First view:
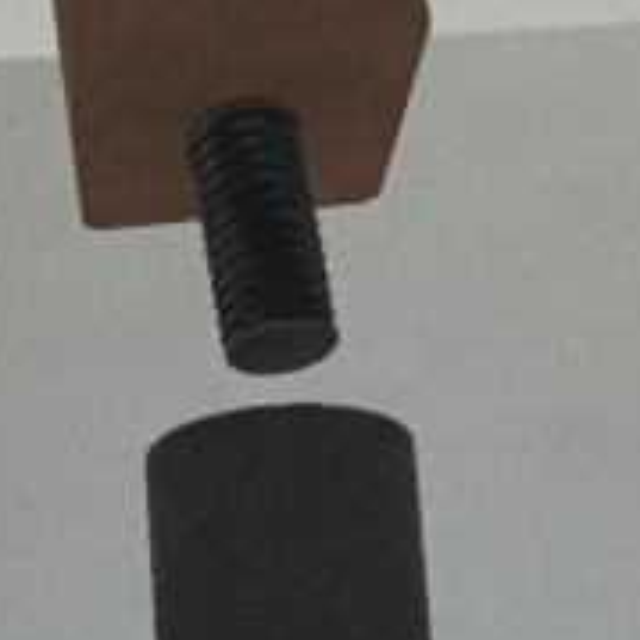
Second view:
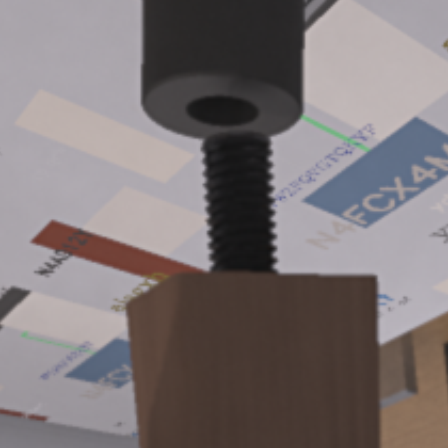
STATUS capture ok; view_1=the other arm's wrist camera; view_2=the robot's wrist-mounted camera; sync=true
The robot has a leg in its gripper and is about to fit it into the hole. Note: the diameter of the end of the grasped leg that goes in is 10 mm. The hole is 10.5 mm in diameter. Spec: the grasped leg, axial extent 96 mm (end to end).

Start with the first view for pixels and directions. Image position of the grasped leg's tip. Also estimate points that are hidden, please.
(282, 351)

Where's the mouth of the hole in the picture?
(279, 450)

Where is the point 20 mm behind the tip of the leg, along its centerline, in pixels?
(242, 129)

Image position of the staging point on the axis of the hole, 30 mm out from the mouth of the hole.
(256, 121)

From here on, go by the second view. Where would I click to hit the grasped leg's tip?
(236, 141)

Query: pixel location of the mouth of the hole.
(222, 111)

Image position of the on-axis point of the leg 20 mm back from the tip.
(245, 290)

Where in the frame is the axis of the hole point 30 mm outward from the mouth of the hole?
(220, 323)

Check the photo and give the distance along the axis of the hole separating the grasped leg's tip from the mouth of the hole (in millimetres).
6.3

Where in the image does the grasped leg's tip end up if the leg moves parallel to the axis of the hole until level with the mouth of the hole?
(237, 94)

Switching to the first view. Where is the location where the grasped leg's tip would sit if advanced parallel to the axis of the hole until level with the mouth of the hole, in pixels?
(287, 426)

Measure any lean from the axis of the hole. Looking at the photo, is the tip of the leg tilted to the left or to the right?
To the right.

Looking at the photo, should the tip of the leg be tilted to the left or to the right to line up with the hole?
To the left.

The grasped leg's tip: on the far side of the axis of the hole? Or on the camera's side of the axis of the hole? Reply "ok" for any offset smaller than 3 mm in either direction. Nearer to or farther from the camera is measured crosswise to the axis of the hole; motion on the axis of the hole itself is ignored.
camera's side

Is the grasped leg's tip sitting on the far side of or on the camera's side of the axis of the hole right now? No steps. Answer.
camera's side

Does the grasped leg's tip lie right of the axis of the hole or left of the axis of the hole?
right

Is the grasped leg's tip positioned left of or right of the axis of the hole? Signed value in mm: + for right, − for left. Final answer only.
0.8
